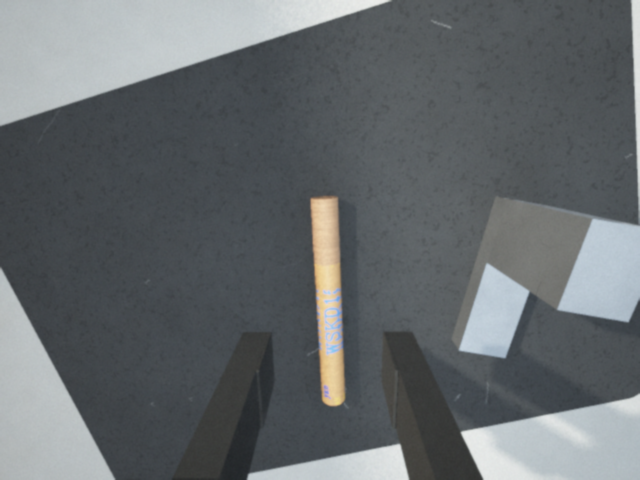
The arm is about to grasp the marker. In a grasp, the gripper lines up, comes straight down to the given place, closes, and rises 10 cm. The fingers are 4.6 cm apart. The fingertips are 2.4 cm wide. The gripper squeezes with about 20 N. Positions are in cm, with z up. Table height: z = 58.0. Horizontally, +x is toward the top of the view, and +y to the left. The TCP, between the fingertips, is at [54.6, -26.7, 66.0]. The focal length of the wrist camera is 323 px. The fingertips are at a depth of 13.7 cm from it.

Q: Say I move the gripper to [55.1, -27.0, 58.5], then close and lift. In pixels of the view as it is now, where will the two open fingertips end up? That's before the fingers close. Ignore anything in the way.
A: [296, 280] and [367, 280]

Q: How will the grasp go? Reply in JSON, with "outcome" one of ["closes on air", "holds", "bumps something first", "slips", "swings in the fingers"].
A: {"outcome": "holds"}

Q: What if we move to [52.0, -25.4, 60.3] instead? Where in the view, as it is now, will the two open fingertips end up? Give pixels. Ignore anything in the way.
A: [268, 337] and [343, 337]

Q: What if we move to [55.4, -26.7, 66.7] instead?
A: [269, 348] and [385, 348]

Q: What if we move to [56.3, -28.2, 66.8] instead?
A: [305, 332] and [425, 331]

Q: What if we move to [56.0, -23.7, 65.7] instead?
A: [203, 322] and [310, 322]

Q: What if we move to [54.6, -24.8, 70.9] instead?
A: [175, 459] and [339, 461]
